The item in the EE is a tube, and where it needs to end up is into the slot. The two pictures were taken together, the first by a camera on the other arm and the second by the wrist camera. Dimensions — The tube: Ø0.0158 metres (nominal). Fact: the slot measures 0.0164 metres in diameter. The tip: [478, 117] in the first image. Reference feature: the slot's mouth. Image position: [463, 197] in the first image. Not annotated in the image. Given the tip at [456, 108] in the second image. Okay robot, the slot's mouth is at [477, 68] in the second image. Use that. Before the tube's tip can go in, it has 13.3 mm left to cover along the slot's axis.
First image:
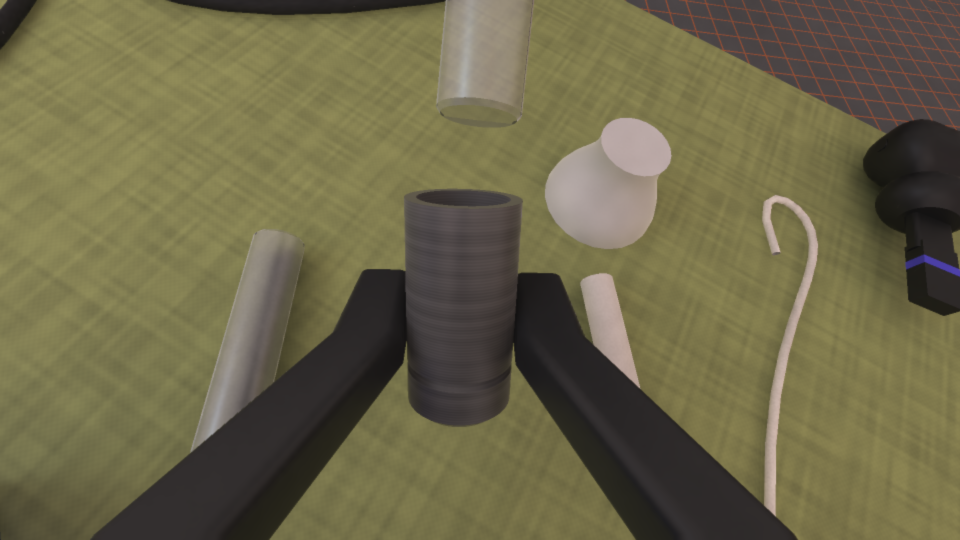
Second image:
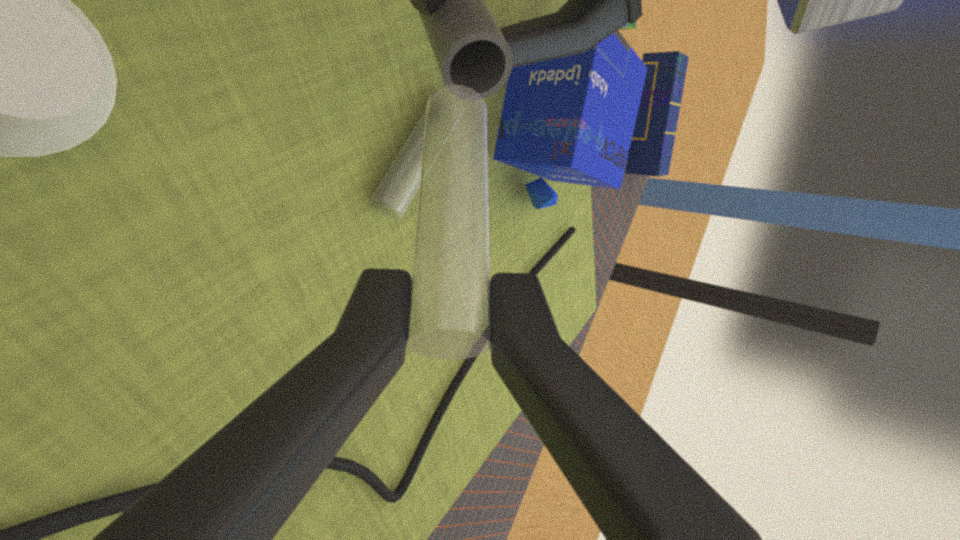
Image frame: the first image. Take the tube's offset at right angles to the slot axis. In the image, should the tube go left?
Yes
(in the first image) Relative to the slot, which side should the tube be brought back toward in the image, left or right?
Left
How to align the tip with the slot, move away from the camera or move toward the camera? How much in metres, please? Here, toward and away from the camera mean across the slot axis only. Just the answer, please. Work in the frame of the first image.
toward, 0.0093 m
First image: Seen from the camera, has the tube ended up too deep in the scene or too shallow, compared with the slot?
Too deep
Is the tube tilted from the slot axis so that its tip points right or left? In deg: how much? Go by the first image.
left, 4°
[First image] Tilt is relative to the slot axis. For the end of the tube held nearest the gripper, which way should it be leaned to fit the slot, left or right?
left
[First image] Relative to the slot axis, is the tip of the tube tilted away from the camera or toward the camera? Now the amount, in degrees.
toward, 14°
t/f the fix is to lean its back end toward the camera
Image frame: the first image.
true
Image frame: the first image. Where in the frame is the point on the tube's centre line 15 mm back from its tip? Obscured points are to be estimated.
[486, 33]
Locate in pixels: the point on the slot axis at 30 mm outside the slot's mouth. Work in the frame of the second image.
[509, 139]
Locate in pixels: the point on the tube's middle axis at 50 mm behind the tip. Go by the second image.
[451, 270]
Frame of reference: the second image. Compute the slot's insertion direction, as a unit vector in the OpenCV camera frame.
[-0.26, -0.82, 0.51]
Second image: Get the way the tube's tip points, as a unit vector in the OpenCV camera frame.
[-0.01, -0.86, 0.51]
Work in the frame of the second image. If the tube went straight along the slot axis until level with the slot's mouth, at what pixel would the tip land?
[445, 78]
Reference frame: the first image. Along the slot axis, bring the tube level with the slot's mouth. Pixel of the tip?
[476, 190]
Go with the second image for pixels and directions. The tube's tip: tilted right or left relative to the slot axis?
right
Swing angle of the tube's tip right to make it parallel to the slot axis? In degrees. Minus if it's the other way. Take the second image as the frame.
-15
